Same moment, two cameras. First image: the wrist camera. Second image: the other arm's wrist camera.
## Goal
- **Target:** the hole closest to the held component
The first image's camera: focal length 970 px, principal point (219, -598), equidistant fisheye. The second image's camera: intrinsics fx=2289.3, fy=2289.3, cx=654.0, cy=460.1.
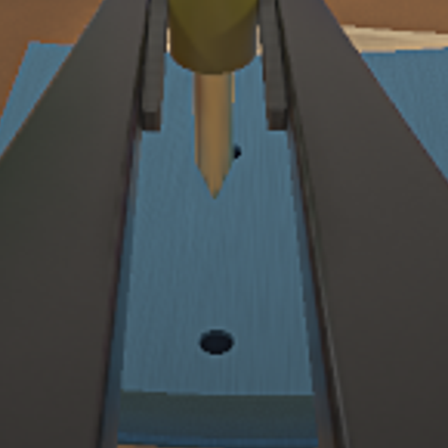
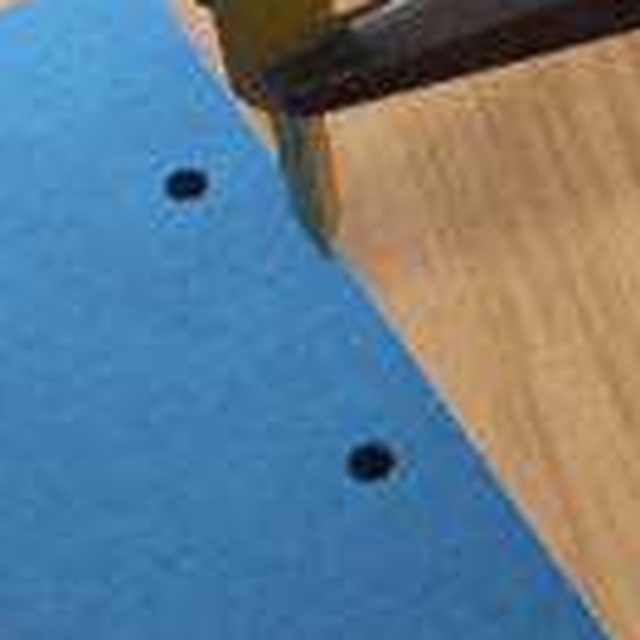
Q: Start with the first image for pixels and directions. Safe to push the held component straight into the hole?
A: Yes. It's lined up and straight, so slide it straight in.
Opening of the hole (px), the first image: (216, 342)
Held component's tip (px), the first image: (214, 196)
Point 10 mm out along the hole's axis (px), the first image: (216, 313)
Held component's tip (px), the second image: (327, 257)
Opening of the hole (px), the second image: (370, 461)
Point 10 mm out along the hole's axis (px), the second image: (361, 419)
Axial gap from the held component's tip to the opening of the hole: 43 mm
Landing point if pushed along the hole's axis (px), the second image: (370, 462)
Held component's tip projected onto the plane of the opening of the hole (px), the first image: (216, 342)
